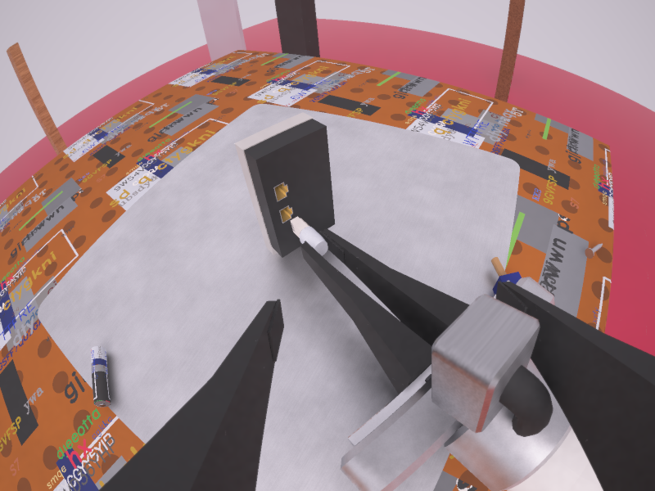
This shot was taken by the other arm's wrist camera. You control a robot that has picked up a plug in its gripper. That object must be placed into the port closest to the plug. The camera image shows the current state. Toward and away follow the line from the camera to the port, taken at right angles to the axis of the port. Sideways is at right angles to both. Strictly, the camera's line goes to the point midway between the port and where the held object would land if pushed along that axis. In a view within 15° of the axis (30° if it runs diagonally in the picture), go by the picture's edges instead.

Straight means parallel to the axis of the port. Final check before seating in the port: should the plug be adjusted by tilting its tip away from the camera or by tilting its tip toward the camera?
It should be adjusted by tilting its tip 4° toward the camera.
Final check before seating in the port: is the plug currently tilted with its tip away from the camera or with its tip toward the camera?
It is tilted with its tip 4° away from the camera.
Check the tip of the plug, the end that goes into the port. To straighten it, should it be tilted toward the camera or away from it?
Toward the camera
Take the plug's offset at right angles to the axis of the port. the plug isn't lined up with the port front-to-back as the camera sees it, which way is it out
back, away from the camera
